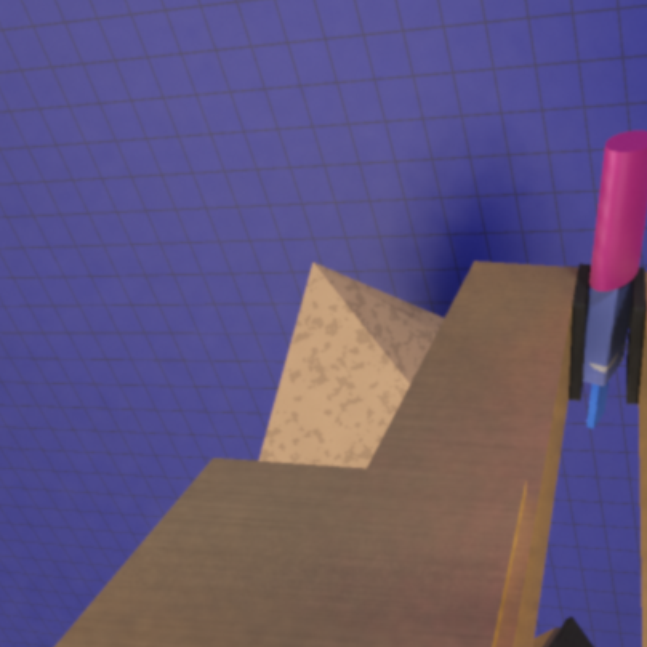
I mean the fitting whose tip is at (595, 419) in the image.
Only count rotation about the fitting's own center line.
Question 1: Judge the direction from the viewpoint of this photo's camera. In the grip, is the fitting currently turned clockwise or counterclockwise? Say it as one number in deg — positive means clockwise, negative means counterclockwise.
16.4
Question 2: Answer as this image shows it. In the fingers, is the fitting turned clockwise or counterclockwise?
clockwise
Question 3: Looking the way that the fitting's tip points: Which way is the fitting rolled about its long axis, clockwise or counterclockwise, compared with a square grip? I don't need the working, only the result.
clockwise
